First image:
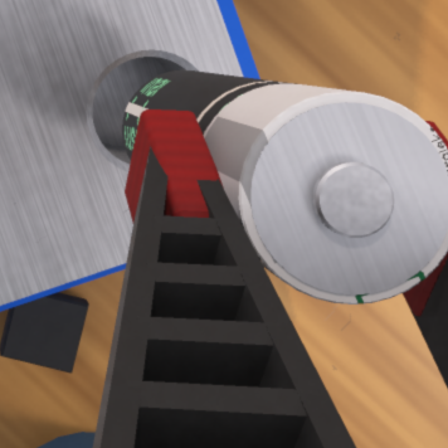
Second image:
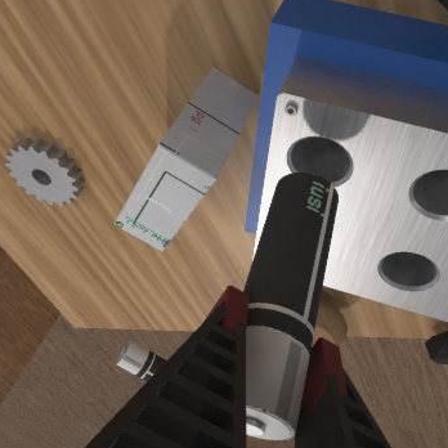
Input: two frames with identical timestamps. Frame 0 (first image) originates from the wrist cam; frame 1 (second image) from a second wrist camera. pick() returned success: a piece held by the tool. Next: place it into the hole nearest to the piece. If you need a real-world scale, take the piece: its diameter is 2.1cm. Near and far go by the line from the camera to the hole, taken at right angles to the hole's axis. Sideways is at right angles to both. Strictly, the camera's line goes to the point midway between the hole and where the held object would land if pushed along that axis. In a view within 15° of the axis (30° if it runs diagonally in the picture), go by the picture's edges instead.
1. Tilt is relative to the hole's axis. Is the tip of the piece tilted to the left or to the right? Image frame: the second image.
The tip is tilted to the left.
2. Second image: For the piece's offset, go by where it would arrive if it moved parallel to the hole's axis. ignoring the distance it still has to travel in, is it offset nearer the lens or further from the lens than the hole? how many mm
nearer the lens, 0.9 mm
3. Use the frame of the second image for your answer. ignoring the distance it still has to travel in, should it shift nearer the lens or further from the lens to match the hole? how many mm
further from the lens, 0.9 mm
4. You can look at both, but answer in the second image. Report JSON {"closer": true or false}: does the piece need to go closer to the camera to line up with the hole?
{"closer": false}
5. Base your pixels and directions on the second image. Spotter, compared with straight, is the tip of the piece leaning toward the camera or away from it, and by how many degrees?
Toward the camera, 5°
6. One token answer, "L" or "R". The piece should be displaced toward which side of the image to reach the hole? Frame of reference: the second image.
R
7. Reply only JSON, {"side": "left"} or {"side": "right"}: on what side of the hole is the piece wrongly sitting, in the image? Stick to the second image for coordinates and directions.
{"side": "left"}
